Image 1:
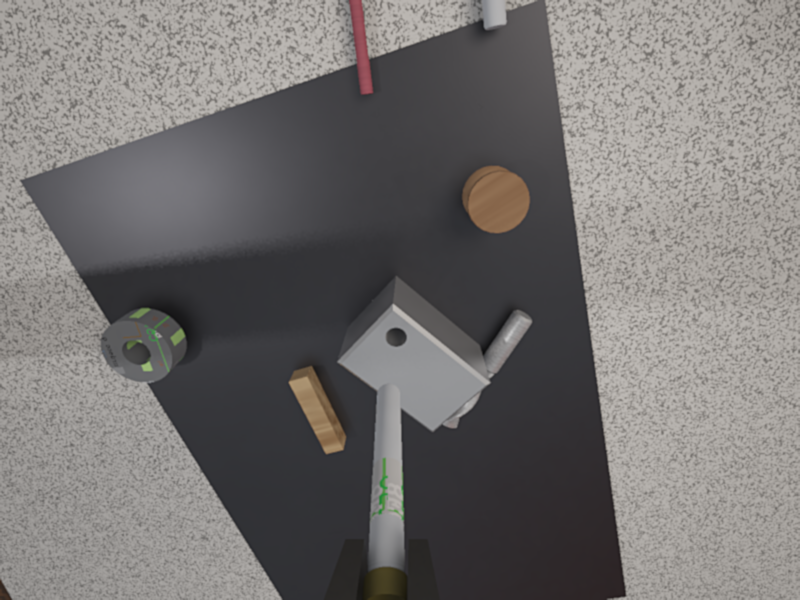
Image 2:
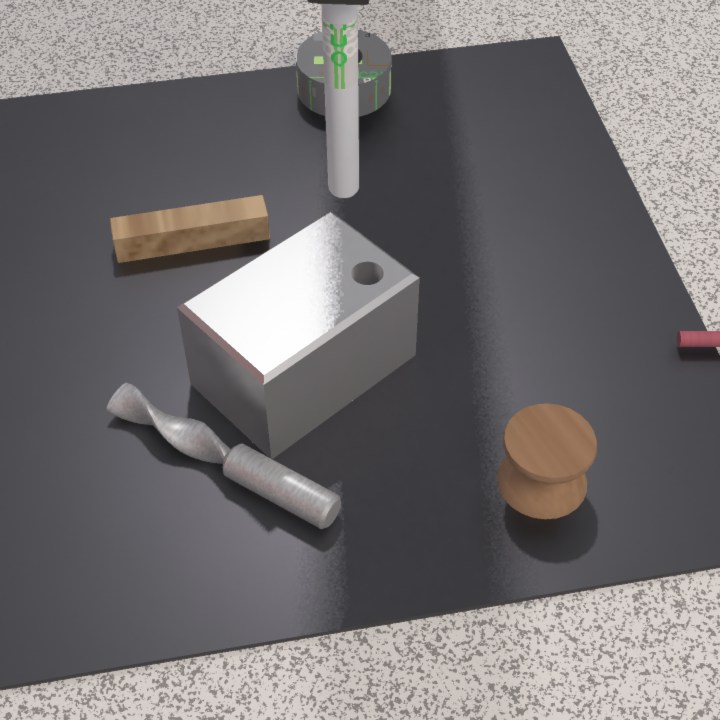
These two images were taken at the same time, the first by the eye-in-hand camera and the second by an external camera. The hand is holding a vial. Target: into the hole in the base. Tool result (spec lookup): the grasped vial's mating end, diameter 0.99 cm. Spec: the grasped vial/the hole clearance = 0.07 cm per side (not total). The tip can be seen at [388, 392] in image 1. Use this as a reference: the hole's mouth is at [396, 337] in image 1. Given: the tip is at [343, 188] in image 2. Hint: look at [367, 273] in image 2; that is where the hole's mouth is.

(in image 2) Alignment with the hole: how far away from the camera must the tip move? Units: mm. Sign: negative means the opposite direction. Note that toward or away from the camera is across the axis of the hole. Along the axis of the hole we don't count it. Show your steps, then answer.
Image 2: tip at [343, 188], hole at [367, 273]
Image 1: tip at [388, 392], hole at [396, 337]
Let g be the gap along the axis, d the offset away from image 2's camera, and s the offset to the right in image 2
s ≈ -7.6 mm
In image 2 it looks 27.2 mm out along the axis: 0.7 g + 0.72 d + 0.01 s = 27.2
In image 1 it looks -1.3 mm across the axis (right is positive): -0.98 d - 0.19 s = -1.3
Solving: g = 36.1 mm, d = 2.8 mm
So: -2.8

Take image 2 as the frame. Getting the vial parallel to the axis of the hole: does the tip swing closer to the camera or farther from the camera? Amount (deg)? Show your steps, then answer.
If it were straight, the vial would be seen about 48° from end-on
It's seen about 46° from end-on
Its tail end leans 48 - 46 = 2° closer to the camera, so its tip points farther from the camera
So: Closer, 2 degrees

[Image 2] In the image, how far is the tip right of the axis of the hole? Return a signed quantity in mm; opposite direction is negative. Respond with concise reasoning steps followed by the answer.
Tip at [343, 188], hole at [367, 273]
Gap along the axis ≈ 36.1 mm
Pushed straight in, it lands at [345, 267]
Its miss has a component of 22.2 px left
Scale that way ≈ 2.91 px/mm
Offset = 22.2 / 2.91 = 7.6 mm
So: -7.6
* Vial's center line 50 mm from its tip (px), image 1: [387, 481]
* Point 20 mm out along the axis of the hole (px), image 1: [394, 357]
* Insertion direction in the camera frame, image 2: [0.00, 0.64, 0.77]
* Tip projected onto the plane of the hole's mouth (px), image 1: [392, 350]

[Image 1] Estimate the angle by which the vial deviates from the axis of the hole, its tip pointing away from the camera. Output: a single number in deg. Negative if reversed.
0

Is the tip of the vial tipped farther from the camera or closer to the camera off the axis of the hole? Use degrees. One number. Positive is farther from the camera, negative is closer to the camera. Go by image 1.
0
